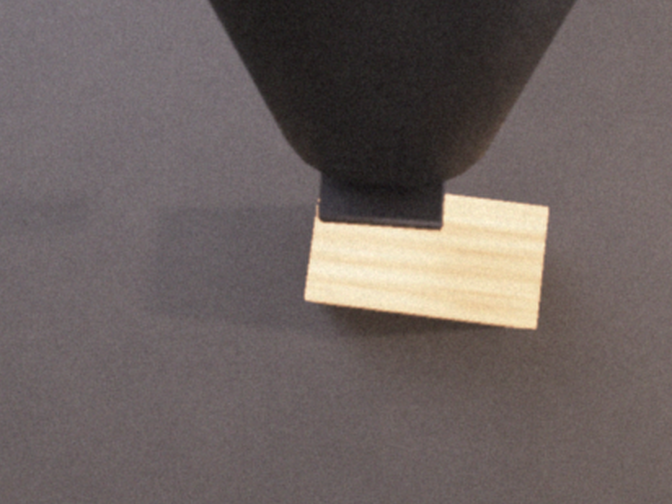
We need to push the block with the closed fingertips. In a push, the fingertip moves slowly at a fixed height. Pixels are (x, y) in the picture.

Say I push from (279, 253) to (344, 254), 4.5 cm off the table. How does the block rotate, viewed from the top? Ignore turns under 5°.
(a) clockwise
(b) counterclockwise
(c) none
c
